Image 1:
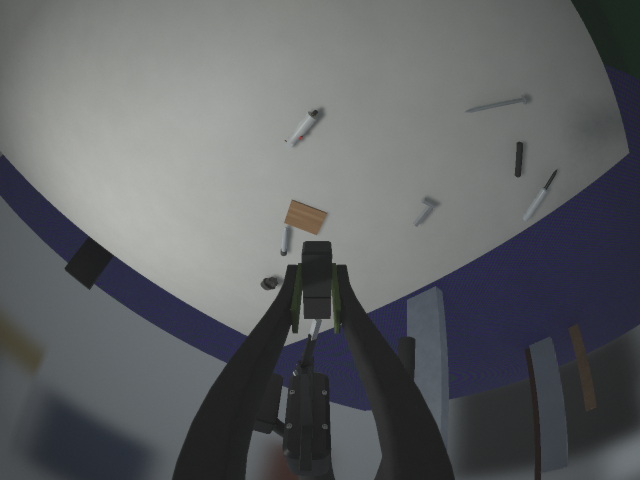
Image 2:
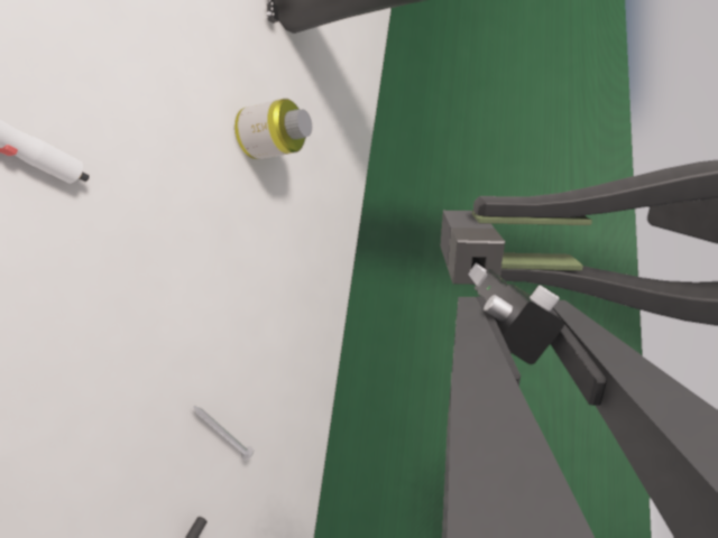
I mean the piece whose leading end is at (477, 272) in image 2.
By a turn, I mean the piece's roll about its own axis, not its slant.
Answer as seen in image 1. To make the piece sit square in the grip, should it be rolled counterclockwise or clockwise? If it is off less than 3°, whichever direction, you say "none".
clockwise
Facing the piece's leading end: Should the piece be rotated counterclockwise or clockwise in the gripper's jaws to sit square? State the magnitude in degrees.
clockwise, 31.2°
